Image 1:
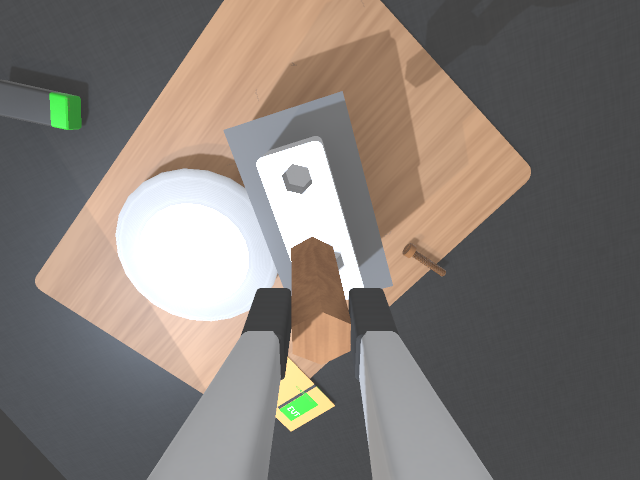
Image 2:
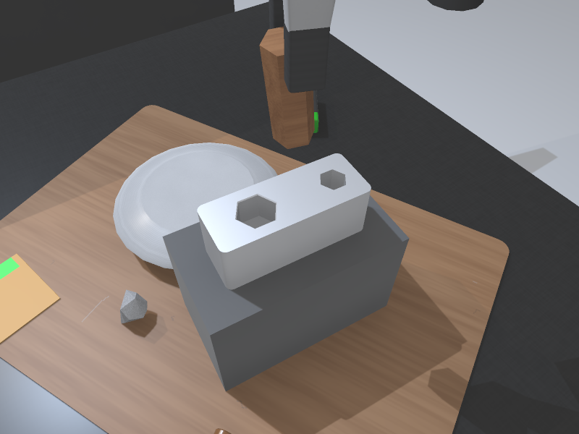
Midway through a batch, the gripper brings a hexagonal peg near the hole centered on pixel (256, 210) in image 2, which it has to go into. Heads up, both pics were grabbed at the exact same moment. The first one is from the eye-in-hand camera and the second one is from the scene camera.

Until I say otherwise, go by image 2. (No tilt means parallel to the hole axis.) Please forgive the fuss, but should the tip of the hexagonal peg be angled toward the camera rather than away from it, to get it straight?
Yes
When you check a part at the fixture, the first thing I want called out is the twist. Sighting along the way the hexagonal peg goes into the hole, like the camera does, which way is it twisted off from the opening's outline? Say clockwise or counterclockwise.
clockwise
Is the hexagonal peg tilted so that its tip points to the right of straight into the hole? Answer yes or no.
yes
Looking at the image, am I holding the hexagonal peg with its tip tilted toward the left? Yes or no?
No
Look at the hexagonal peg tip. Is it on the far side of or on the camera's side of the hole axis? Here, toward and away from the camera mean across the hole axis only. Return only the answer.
Far side
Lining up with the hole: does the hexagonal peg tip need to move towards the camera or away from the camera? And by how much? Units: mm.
7.9 mm towards
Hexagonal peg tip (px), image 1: (312, 257)
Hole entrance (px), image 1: (324, 261)
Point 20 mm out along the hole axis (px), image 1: (324, 279)
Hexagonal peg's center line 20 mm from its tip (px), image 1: (315, 288)
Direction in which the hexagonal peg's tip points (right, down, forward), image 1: [-0.08, -0.44, 0.90]
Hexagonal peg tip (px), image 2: (293, 133)
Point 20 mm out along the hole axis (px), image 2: (254, 180)
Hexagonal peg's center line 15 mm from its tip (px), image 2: (291, 105)
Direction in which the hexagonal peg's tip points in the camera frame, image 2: [0.07, 0.57, 0.82]
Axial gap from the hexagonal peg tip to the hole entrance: 38.4 mm
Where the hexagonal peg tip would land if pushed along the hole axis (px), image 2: (292, 197)
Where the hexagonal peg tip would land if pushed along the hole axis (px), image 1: (313, 225)
